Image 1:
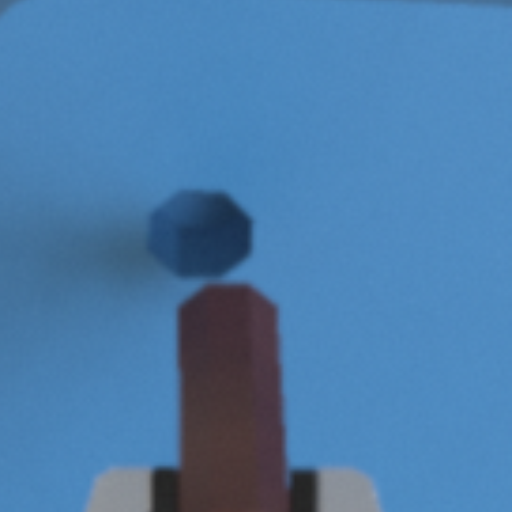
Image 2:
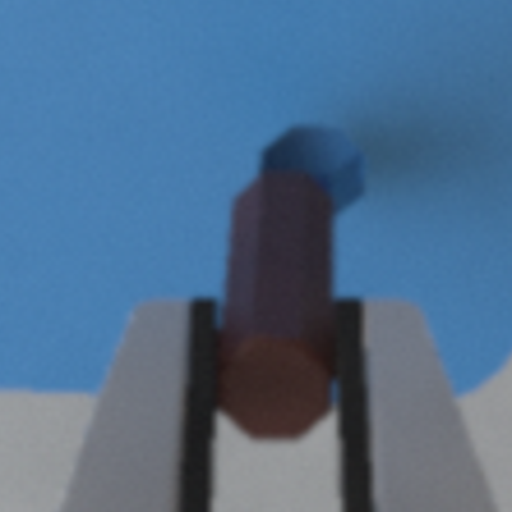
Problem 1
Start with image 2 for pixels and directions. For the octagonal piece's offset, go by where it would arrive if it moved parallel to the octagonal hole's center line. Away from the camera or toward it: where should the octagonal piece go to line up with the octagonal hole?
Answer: Away from it
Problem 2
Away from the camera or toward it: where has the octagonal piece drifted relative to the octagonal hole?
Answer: Toward it
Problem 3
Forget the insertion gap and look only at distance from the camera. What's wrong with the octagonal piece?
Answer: Too close to the camera.
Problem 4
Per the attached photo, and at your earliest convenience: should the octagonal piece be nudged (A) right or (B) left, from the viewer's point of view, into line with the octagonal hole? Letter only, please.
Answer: A
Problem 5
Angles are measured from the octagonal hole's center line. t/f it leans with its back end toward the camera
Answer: true
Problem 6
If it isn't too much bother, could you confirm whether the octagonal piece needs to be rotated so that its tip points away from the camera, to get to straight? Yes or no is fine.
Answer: No
